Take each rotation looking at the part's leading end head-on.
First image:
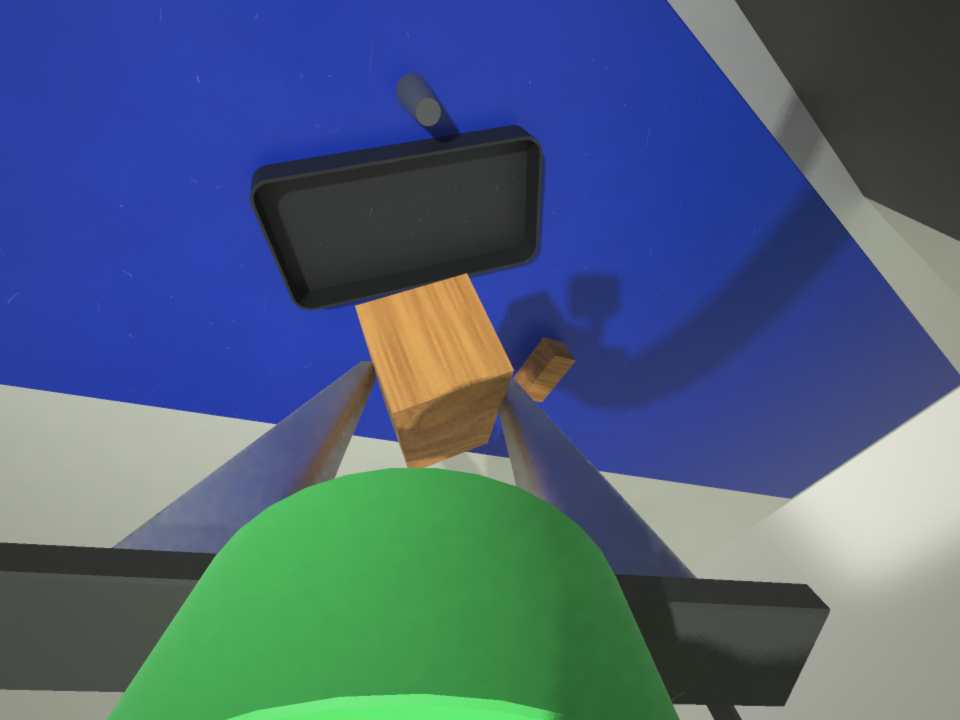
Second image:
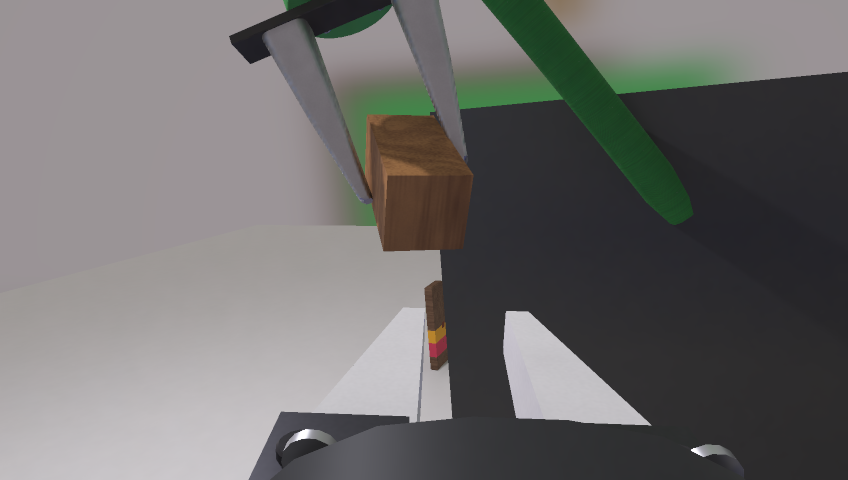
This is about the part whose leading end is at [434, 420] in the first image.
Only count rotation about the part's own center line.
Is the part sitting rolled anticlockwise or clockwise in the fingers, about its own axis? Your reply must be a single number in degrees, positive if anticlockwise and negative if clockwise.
-25
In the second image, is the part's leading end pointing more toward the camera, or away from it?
toward
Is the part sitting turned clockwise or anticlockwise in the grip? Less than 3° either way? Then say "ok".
clockwise
